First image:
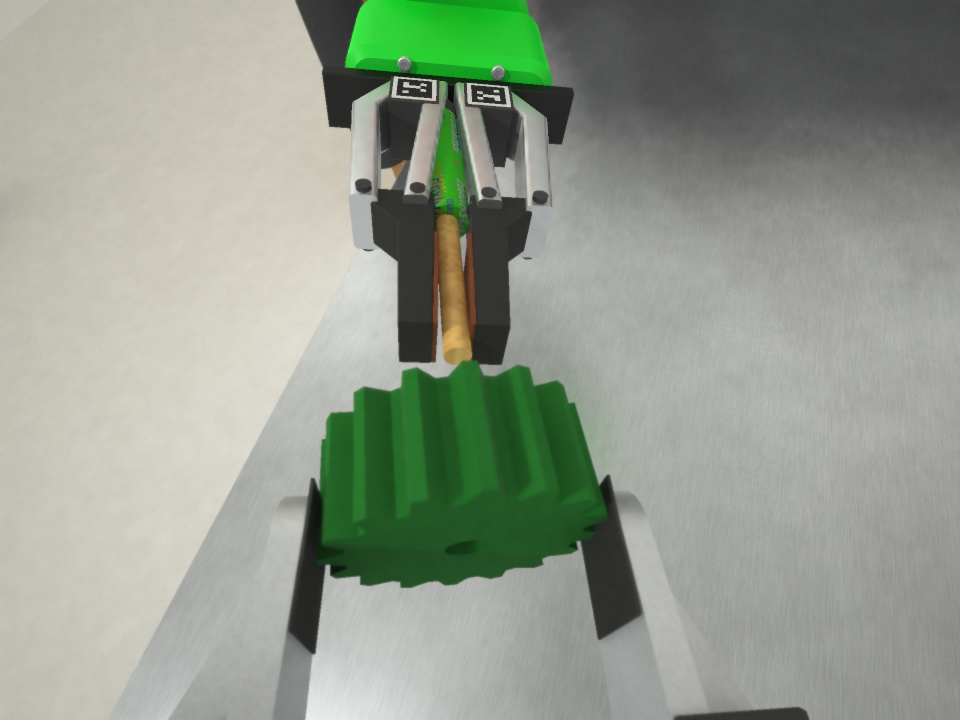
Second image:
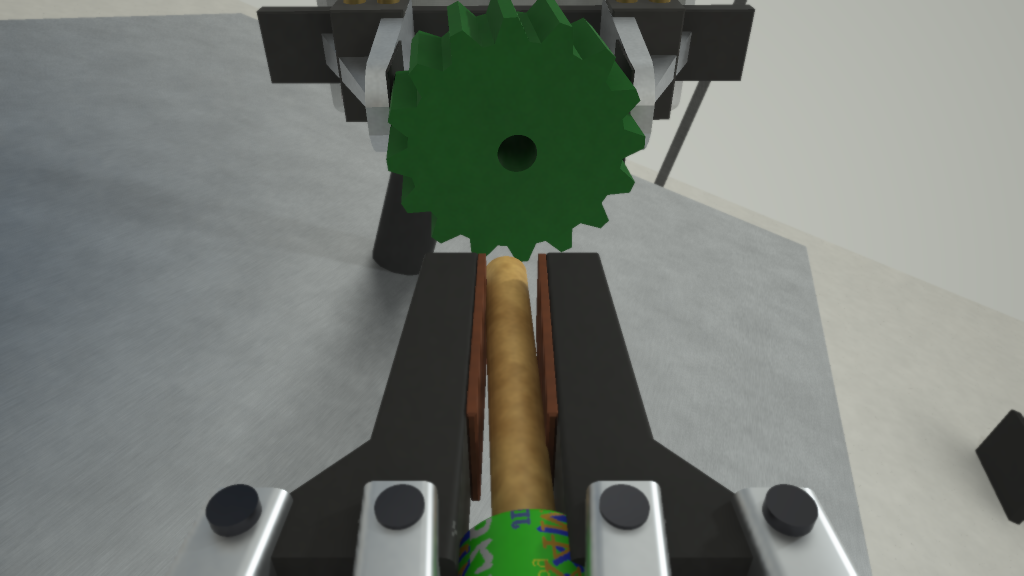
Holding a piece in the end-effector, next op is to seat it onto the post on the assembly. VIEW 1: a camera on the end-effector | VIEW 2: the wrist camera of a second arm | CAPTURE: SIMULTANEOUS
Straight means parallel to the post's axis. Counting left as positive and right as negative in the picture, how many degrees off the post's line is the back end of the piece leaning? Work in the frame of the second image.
3°

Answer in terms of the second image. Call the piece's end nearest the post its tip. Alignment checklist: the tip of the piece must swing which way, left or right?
left

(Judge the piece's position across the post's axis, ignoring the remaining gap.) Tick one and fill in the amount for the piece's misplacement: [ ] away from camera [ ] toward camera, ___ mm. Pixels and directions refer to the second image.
Toward camera, 9 mm

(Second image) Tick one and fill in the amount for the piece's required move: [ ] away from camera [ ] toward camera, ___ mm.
Away from camera, 9 mm
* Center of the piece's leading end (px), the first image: (452, 435)
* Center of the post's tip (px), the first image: (457, 356)
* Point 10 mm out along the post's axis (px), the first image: (460, 391)
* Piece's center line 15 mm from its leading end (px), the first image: (461, 511)
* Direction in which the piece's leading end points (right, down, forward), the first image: [-0.14, -0.80, 0.59]
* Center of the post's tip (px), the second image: (505, 273)
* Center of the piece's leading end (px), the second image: (517, 153)
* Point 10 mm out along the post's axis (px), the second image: (502, 241)
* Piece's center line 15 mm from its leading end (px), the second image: (509, 123)
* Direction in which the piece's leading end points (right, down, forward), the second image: [0.10, 0.58, -0.81]
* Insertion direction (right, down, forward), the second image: [0.05, 0.58, -0.81]
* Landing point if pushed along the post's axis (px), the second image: (527, 224)
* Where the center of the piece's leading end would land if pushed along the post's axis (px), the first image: (445, 332)

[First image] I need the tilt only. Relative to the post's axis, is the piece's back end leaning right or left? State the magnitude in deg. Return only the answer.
3° right

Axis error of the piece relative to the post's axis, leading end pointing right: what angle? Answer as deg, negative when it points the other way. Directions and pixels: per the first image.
-3
